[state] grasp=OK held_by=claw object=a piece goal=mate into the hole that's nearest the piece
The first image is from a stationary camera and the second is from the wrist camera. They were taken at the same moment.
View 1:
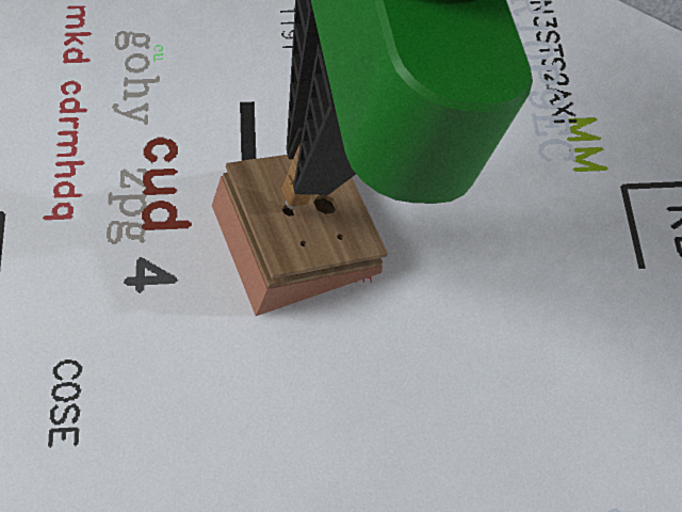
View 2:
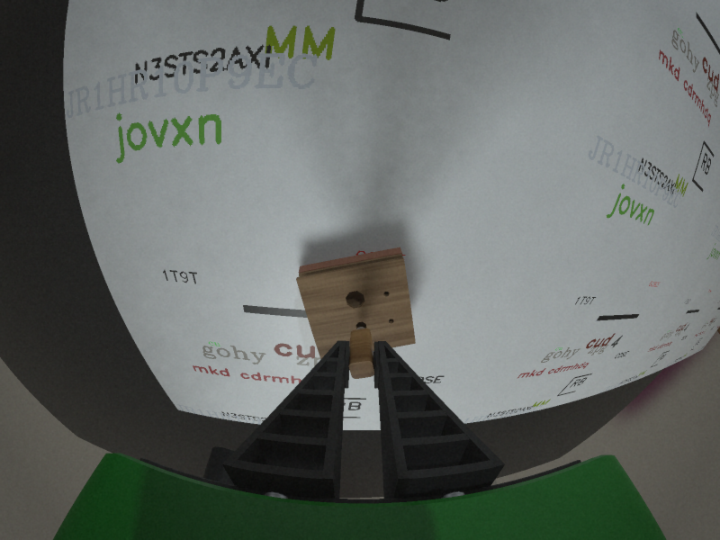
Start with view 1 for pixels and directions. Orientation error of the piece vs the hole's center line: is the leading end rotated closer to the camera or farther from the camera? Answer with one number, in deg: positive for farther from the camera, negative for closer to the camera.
0

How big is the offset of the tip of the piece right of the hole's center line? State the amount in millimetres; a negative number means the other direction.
0

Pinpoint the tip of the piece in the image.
(291, 205)

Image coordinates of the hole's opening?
(289, 210)

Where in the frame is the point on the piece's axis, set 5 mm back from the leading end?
(294, 196)

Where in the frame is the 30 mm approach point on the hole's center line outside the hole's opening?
(311, 157)

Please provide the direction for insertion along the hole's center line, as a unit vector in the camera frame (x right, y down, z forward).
[-0.28, 0.55, 0.79]

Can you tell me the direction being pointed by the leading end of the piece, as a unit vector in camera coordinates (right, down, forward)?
[-0.29, 0.55, 0.79]

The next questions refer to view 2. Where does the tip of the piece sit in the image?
(361, 330)

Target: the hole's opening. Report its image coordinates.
(361, 326)

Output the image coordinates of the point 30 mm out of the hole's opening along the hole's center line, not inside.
(361, 365)

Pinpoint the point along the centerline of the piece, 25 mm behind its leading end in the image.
(361, 363)

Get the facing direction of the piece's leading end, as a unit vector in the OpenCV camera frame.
[0.00, -0.33, 0.94]

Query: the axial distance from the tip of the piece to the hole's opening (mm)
3 mm

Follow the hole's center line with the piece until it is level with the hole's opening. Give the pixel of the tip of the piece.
(361, 326)

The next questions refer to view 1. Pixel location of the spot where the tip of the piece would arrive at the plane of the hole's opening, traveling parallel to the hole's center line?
(289, 210)
